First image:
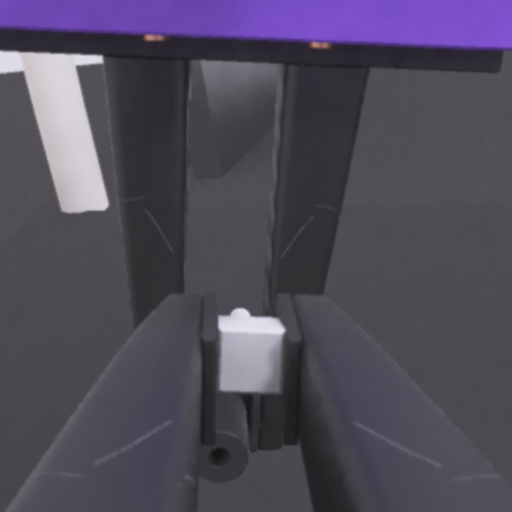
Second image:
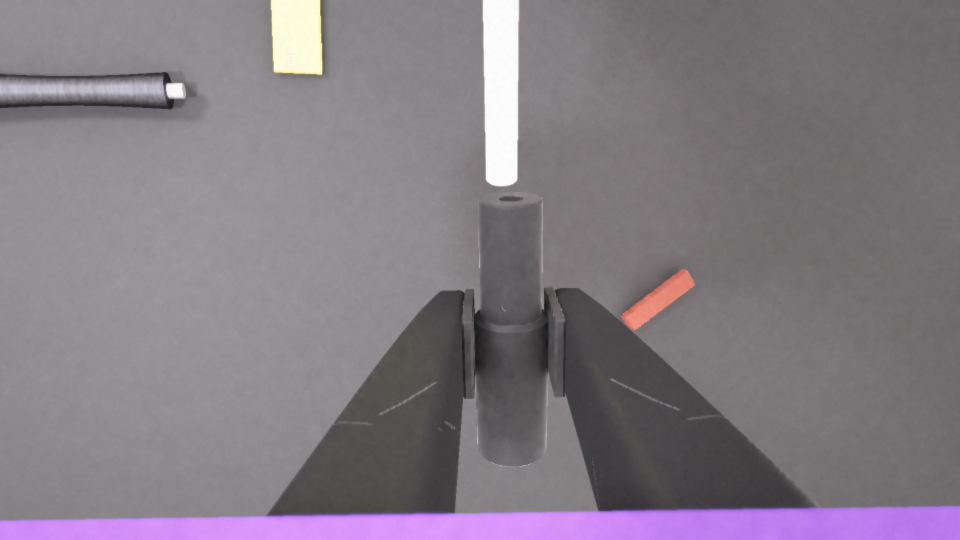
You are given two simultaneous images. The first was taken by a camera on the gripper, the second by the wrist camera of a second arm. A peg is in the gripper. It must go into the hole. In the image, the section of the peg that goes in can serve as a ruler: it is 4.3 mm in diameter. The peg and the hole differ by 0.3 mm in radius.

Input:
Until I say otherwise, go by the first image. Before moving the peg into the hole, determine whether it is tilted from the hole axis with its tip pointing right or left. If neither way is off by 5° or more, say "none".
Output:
none
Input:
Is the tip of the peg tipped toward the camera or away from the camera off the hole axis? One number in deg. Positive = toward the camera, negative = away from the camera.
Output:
-11
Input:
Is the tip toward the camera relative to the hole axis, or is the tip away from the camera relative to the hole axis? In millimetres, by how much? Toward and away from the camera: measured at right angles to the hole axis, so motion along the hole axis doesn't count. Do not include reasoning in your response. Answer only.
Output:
37.1 mm toward
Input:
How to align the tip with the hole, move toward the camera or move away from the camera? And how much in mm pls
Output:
37.1 mm away
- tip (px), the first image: (240, 318)
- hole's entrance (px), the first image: (219, 457)
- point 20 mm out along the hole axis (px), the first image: (219, 502)
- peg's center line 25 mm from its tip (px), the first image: (244, 336)
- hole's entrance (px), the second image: (510, 198)
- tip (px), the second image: (501, 180)
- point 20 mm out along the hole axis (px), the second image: (509, 96)
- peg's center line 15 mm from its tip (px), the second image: (501, 71)
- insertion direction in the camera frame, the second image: [0.02, 0.94, 0.34]
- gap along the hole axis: 11.2 mm
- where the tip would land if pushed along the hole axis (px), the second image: (502, 256)
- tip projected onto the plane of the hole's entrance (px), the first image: (238, 302)
